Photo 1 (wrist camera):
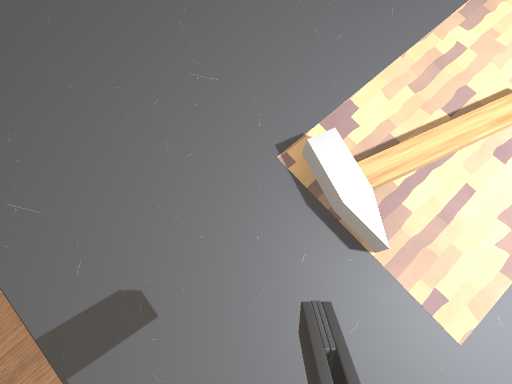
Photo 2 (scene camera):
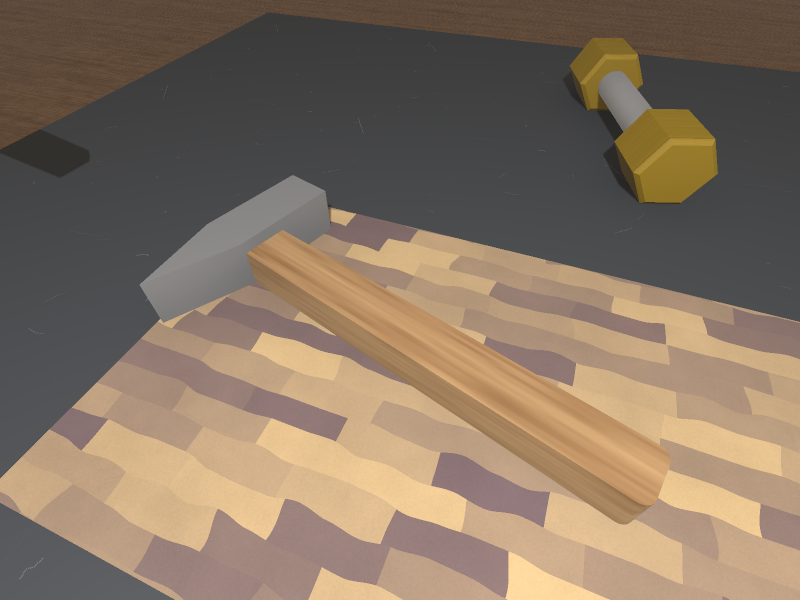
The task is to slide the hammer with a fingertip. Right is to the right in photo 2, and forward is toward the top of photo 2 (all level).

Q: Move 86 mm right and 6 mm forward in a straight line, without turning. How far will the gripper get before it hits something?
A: All the way
